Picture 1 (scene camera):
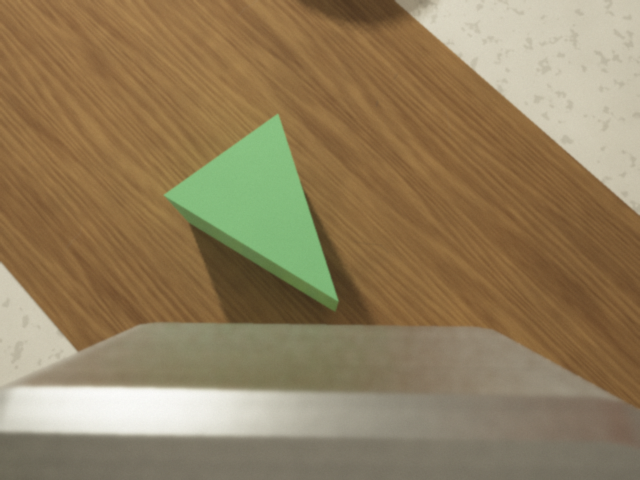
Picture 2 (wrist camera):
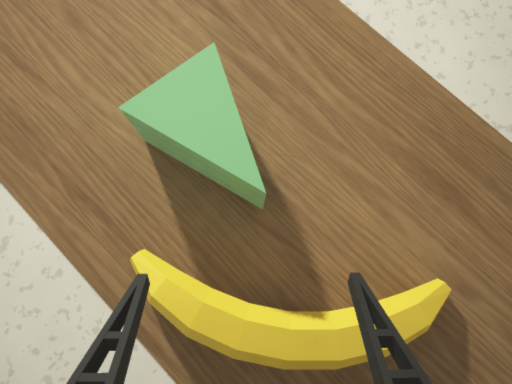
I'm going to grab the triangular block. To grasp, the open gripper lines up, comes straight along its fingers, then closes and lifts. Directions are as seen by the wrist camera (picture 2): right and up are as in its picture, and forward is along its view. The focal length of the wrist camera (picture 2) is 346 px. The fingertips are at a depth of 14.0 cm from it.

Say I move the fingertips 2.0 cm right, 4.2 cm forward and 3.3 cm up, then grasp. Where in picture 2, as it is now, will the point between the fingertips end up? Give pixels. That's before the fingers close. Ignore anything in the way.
(289, 195)

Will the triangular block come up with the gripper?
No.

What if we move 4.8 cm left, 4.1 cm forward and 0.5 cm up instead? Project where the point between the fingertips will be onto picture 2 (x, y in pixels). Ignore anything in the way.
(158, 249)

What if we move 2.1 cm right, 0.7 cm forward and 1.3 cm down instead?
(299, 303)

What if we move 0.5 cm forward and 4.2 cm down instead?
(249, 375)
